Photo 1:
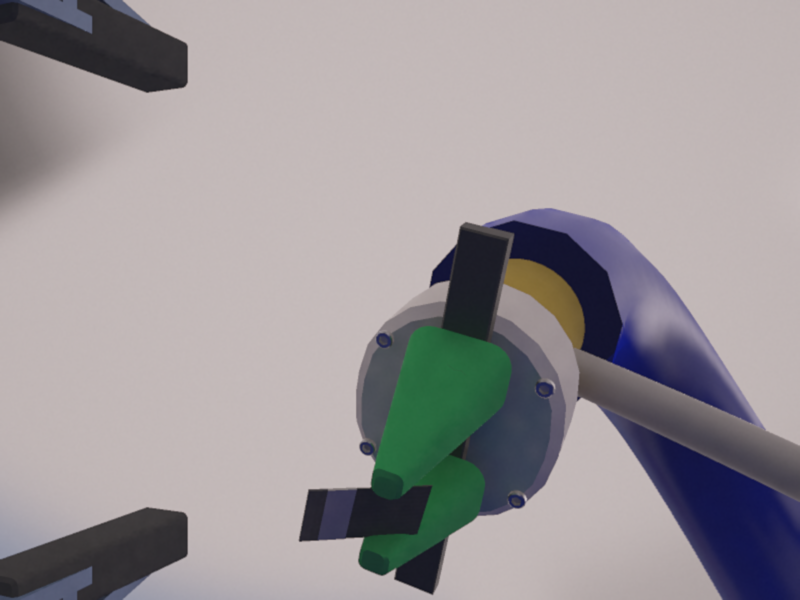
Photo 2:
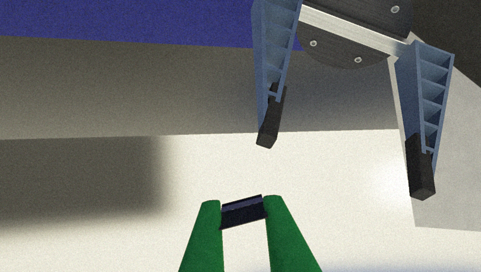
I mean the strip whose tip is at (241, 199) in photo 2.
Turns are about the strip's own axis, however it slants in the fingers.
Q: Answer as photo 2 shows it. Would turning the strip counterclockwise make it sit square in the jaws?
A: no

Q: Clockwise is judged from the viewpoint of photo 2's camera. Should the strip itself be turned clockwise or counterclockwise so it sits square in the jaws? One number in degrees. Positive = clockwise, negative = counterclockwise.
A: 10
